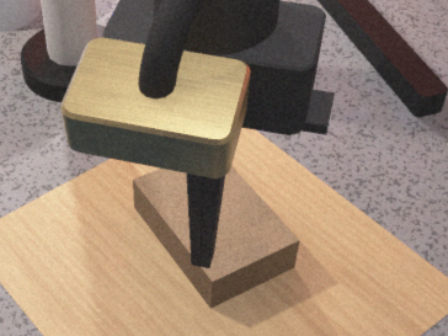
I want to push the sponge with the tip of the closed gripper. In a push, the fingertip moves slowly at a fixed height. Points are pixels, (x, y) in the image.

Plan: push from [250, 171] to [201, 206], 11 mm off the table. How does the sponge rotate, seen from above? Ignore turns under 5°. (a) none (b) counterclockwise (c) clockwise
b
